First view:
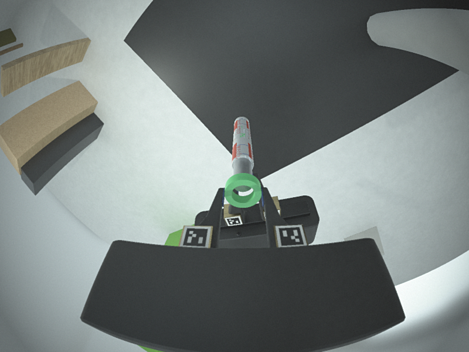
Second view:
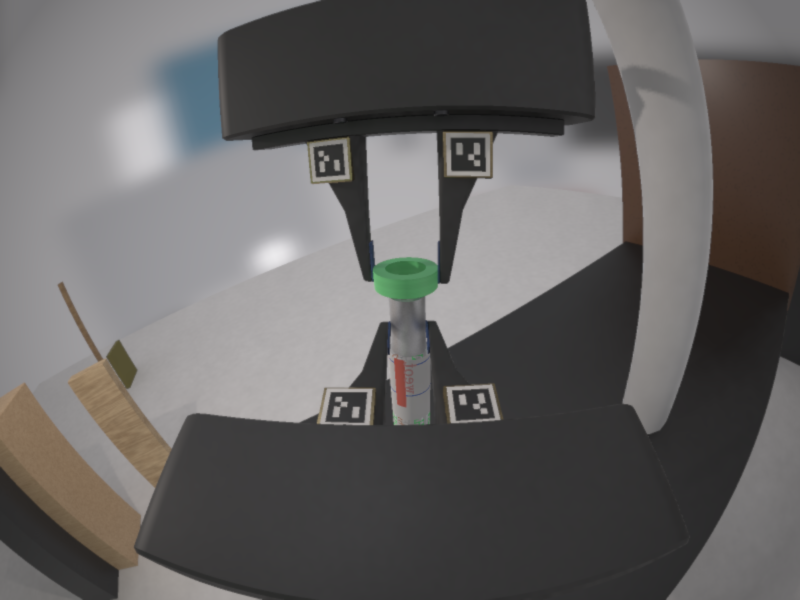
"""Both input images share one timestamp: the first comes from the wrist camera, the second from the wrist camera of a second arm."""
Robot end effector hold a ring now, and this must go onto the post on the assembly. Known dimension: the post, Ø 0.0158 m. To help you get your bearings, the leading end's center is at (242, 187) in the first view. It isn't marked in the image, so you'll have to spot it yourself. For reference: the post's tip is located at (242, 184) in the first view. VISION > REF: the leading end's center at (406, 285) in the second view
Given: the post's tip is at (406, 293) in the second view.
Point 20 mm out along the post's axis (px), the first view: (243, 201)
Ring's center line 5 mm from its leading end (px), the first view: (242, 191)
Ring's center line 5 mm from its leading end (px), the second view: (405, 274)
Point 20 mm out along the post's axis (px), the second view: (404, 248)
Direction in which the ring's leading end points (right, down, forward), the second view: [0.05, 0.90, 0.43]
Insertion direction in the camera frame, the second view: [0.05, 0.90, 0.42]
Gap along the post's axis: 3.8 mm
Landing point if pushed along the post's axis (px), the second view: (406, 294)
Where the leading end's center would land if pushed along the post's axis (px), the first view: (242, 184)

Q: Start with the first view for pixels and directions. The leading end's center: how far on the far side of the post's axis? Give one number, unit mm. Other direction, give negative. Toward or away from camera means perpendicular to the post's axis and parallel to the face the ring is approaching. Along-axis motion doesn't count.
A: 0.2
